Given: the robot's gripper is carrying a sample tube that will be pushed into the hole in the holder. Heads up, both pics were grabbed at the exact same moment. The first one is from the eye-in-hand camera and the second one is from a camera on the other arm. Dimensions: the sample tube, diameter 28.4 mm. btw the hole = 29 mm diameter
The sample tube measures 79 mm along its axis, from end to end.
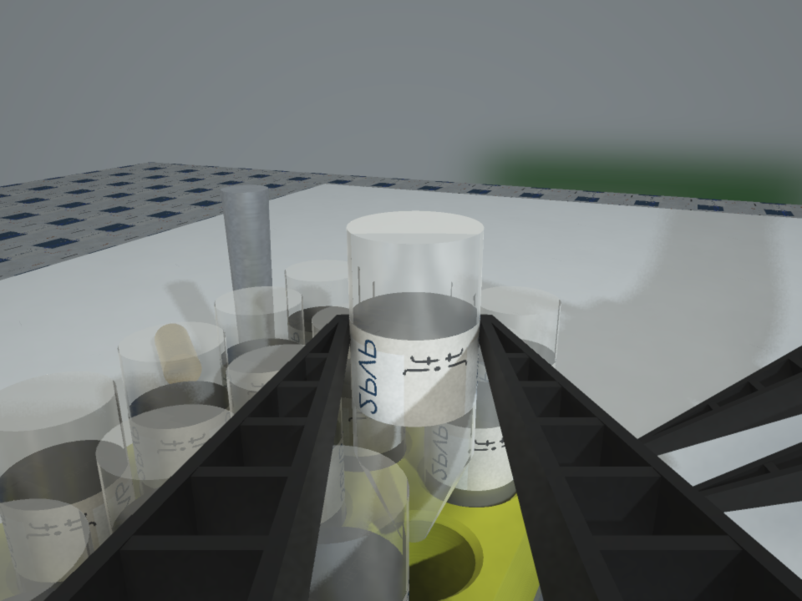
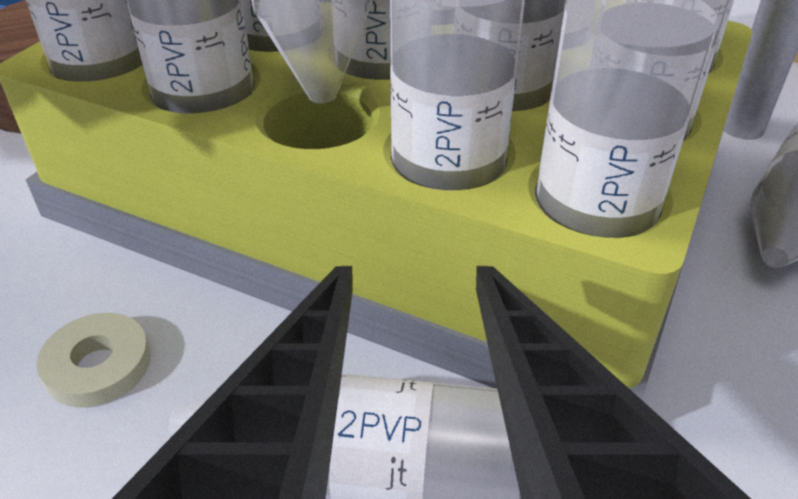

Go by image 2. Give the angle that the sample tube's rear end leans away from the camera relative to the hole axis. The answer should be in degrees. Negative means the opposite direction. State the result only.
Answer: 0
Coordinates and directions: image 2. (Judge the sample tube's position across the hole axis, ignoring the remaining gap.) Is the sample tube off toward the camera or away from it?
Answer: away
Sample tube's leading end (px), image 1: [413, 532]
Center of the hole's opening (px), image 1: [417, 552]
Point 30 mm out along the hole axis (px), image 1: [418, 448]
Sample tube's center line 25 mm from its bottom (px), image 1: [413, 447]
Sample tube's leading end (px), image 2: [322, 95]
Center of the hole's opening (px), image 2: [317, 113]
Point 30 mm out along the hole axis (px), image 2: [308, 4]
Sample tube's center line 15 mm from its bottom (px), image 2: [317, 42]
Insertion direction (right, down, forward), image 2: [0.00, 0.74, 0.68]
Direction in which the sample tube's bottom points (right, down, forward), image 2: [0.02, 0.74, 0.67]
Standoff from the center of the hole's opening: 4.7 mm
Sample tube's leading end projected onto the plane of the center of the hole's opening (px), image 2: [323, 111]
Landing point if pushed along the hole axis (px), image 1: [413, 547]
